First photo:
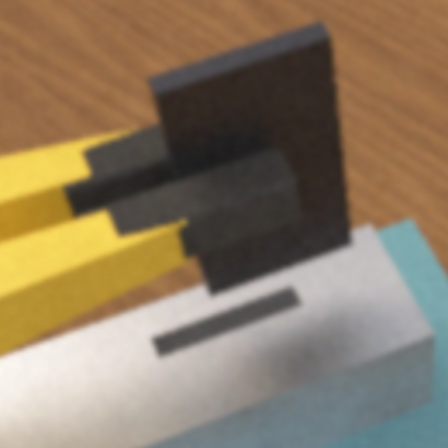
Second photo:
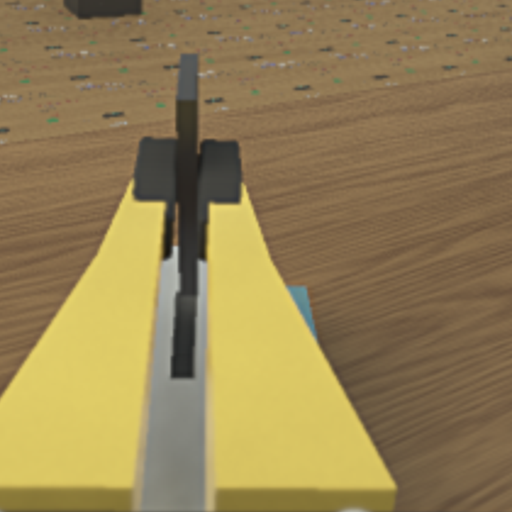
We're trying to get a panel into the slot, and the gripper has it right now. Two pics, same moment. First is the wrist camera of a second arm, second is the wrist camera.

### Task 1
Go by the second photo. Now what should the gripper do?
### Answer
Tilt the panel's rear end 3° right, pivoting on its tip. Shift the panel 12 mm closer to the camera. Then slide it straight in.
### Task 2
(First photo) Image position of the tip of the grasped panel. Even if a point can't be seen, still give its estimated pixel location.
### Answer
[278, 264]
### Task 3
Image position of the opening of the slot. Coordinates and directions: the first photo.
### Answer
[226, 321]
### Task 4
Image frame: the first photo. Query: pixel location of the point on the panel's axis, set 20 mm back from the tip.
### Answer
[263, 183]
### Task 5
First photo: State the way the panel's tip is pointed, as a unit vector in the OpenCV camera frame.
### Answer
[0.05, 0.53, 0.84]
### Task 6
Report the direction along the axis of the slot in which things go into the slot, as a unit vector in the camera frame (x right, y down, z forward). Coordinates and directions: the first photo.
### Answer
[0.03, 0.50, 0.87]
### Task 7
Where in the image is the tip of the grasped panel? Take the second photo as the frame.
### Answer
[189, 259]
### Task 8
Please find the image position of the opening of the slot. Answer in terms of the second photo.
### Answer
[184, 332]
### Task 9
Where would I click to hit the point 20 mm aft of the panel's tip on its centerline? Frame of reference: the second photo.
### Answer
[189, 182]
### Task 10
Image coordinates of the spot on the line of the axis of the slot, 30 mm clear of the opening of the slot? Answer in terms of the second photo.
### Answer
[190, 213]
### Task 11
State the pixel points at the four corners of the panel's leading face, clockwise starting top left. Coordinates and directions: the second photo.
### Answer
[182, 227], [199, 226], [198, 296], [179, 296]
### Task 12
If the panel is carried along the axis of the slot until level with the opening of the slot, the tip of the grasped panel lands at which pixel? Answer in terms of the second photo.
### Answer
[188, 299]
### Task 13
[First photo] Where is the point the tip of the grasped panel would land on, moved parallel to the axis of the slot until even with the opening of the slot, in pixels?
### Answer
[284, 302]
